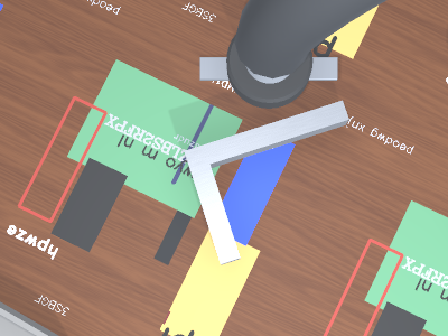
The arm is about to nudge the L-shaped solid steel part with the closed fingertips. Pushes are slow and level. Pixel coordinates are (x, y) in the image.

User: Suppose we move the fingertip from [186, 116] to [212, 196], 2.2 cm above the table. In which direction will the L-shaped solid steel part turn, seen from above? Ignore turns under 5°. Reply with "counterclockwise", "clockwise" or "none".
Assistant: counterclockwise
